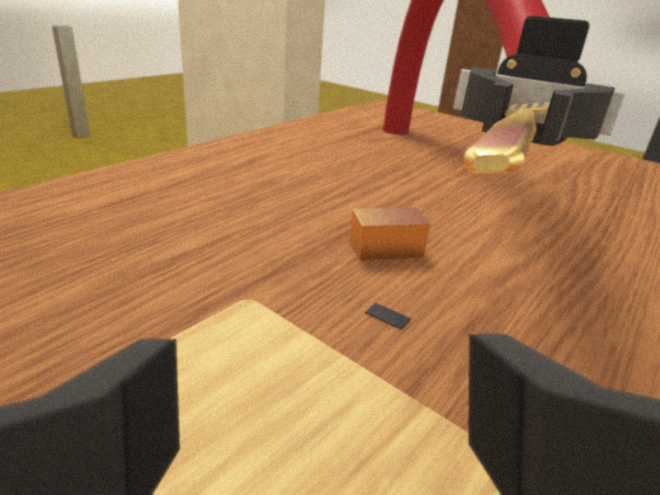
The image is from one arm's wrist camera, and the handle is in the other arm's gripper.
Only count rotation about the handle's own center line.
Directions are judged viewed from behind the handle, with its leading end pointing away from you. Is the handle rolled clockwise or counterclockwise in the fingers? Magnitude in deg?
13° clockwise
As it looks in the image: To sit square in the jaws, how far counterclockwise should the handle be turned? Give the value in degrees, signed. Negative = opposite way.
-13
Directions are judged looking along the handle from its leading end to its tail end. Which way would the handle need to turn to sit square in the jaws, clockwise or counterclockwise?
clockwise
